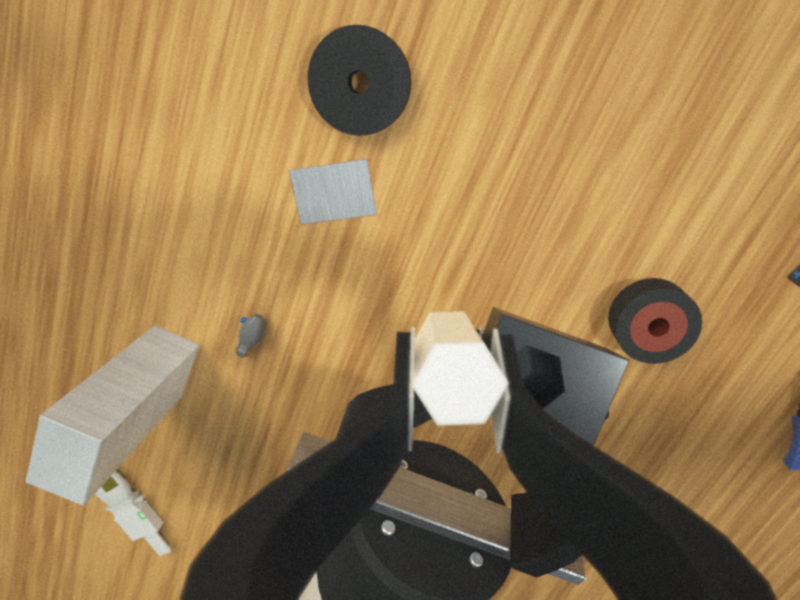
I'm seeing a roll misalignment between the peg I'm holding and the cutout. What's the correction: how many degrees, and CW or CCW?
22° CW
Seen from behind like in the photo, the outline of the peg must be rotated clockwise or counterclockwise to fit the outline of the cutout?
clockwise
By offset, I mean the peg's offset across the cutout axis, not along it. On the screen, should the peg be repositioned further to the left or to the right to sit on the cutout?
It should be repositioned further to the right.
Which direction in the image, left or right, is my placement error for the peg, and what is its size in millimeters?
Left, 23 mm
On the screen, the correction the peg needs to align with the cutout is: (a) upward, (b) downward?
(b) downward
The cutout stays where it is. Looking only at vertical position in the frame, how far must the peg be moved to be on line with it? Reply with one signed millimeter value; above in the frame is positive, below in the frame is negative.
-11 mm
